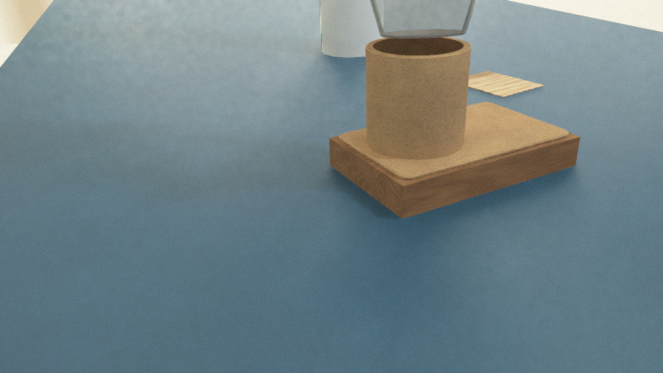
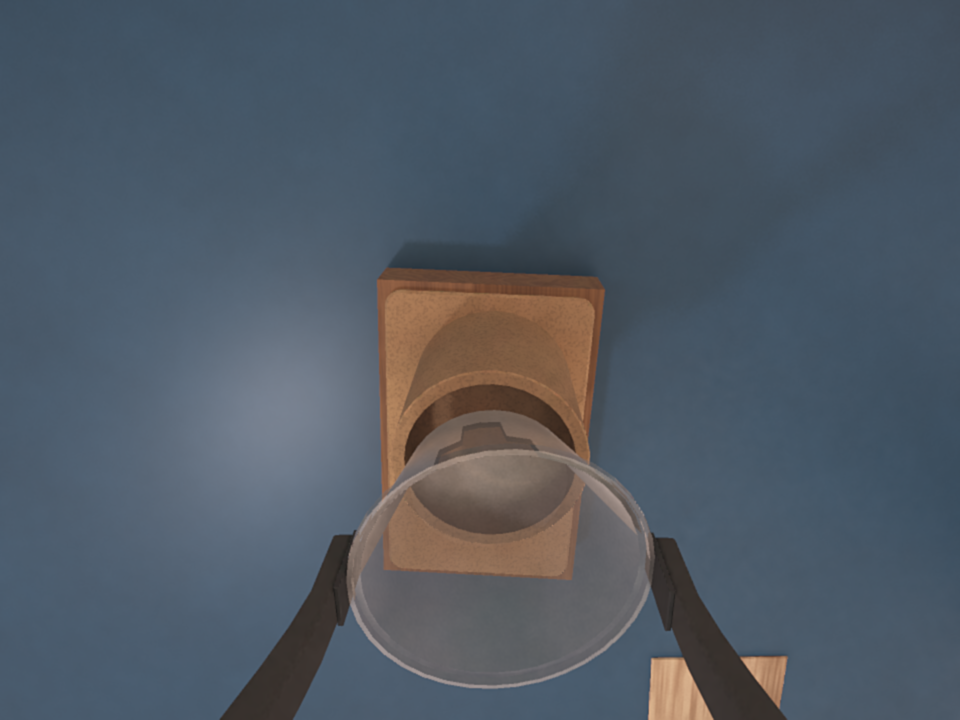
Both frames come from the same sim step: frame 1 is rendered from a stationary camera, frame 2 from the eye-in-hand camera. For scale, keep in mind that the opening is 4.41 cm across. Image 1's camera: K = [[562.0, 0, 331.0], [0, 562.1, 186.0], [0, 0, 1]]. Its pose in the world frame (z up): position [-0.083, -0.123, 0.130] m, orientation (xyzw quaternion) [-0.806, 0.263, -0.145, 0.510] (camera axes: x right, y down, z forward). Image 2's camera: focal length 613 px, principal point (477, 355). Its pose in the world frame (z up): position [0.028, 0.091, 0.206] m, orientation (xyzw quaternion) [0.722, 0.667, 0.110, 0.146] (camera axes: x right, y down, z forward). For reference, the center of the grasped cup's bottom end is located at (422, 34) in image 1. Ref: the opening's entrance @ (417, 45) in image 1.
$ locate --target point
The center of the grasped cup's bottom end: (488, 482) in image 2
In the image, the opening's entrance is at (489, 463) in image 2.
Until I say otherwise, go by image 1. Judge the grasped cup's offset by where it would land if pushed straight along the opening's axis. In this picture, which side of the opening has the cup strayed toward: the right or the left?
It has strayed toward the right.
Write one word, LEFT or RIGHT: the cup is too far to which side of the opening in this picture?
RIGHT
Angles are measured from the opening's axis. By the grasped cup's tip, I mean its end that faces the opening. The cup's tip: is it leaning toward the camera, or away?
toward
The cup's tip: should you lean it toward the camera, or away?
away
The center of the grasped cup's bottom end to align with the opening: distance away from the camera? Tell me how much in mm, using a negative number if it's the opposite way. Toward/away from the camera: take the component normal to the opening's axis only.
-1.6
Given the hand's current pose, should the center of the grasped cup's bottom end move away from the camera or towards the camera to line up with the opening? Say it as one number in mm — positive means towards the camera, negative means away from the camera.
1.6
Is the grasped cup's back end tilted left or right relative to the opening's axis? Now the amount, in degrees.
left, 1°
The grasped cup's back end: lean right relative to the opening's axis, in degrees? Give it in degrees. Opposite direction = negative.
-1
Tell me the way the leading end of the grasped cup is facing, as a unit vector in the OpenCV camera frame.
[0.04, 0.94, 0.33]
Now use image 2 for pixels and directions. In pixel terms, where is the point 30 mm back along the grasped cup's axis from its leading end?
(501, 569)
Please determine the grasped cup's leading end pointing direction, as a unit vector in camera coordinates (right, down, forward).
[-0.07, -0.40, 0.91]
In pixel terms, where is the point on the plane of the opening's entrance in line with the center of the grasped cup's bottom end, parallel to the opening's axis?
(489, 472)
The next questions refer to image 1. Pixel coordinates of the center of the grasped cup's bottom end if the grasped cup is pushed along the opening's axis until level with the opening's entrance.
(422, 44)
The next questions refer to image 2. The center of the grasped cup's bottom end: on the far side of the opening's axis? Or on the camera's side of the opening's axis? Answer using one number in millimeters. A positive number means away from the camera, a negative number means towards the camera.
2.7
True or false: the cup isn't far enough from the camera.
False
